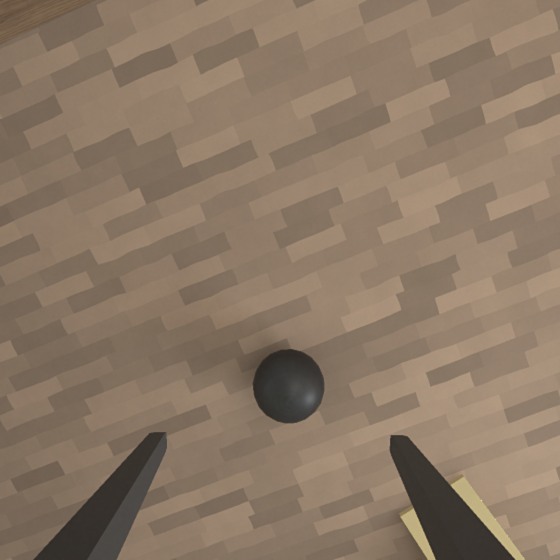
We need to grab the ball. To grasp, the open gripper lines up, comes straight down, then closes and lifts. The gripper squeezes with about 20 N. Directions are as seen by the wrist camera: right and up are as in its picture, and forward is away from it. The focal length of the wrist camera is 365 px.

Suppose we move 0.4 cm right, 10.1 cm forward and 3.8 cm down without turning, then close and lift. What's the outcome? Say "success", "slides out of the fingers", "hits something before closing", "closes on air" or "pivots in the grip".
closes on air
